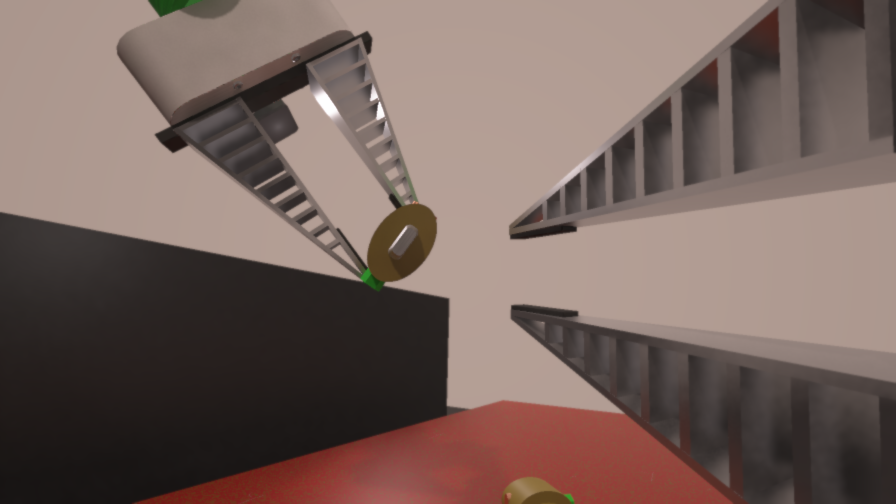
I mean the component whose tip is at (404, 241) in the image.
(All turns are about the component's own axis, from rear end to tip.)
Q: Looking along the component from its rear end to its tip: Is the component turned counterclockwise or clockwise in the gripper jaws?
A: Clockwise

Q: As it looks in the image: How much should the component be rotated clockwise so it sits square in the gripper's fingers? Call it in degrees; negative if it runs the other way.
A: 19

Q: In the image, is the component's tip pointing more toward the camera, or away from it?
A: Toward

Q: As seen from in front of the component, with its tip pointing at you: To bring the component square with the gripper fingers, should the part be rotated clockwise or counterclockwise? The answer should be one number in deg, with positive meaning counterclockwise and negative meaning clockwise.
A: -19
